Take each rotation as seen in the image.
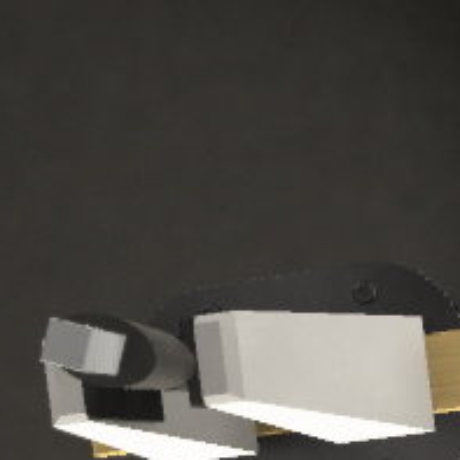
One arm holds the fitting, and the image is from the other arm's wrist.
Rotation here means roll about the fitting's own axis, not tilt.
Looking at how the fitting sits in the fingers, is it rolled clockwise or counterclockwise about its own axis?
Clockwise

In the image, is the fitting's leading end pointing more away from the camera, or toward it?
Toward

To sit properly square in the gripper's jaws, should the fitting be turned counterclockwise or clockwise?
Counterclockwise
